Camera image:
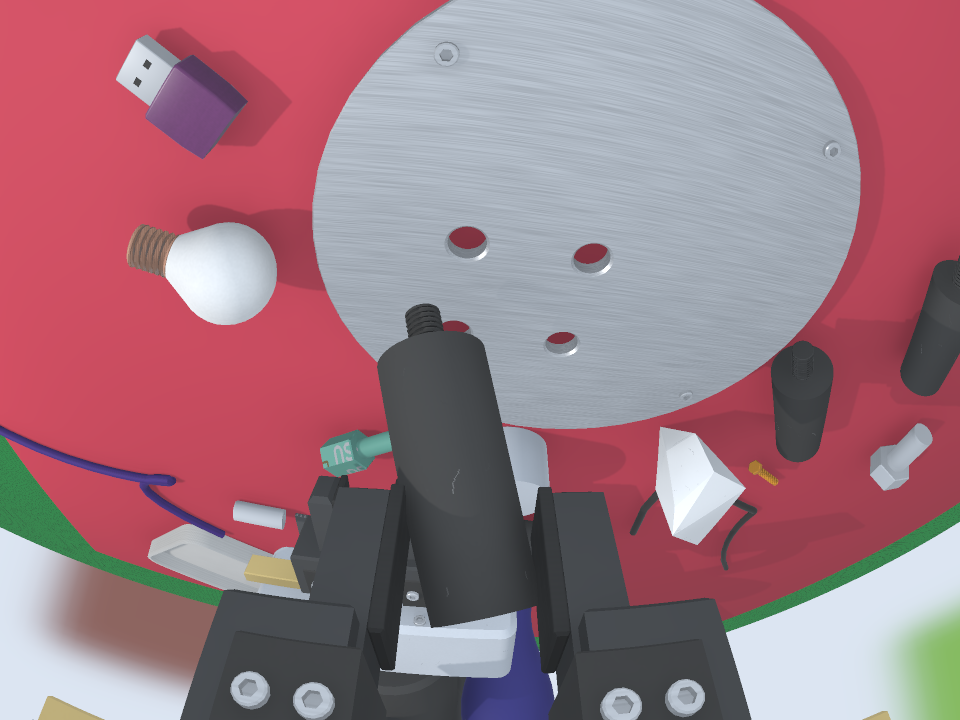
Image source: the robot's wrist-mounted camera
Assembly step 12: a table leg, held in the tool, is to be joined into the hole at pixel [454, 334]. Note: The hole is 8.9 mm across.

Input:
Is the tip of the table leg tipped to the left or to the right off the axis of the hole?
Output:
left

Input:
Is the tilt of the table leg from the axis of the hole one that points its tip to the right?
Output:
no

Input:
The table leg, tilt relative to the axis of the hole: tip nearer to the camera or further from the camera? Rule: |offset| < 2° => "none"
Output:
nearer

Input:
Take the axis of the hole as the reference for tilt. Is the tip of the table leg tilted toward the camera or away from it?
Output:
toward

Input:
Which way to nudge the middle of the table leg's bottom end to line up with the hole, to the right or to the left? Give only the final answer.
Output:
right

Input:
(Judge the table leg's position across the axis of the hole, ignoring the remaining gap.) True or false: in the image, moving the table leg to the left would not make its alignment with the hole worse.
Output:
False

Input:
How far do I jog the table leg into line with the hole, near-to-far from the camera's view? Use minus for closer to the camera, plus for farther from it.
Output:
+19 mm

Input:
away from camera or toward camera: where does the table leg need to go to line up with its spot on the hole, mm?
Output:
away from camera, 19 mm
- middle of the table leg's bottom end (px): (422, 313)
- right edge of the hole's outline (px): (470, 335)
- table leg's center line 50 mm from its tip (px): (470, 542)
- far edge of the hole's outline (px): (452, 345)
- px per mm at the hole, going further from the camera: 2.6
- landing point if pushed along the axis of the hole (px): (426, 275)
